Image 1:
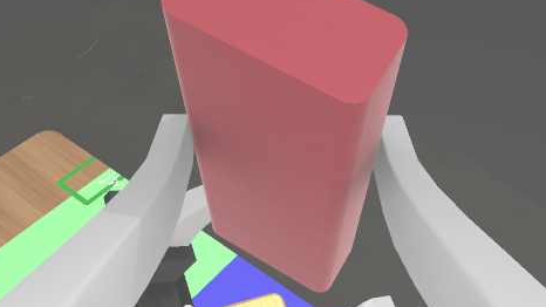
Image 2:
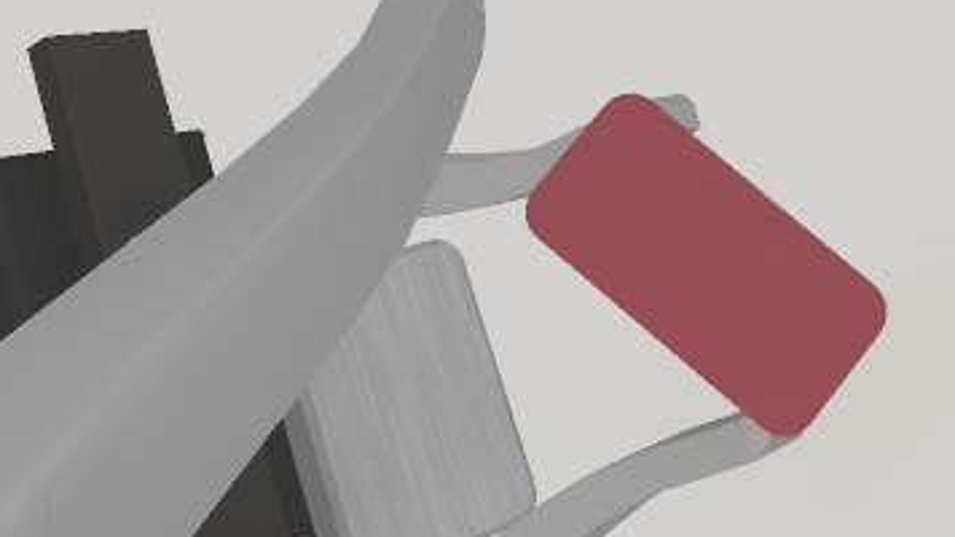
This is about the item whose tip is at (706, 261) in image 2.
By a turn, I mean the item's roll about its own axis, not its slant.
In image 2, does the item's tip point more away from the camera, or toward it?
toward

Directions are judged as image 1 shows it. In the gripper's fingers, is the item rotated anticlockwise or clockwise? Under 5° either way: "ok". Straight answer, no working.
clockwise

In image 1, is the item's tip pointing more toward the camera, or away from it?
away

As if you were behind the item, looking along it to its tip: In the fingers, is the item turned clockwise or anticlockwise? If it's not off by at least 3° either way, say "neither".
clockwise

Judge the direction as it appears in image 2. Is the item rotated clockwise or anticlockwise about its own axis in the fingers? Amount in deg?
anticlockwise, 30.7°

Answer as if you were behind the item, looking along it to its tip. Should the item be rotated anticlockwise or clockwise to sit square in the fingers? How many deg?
anticlockwise, 30.7°
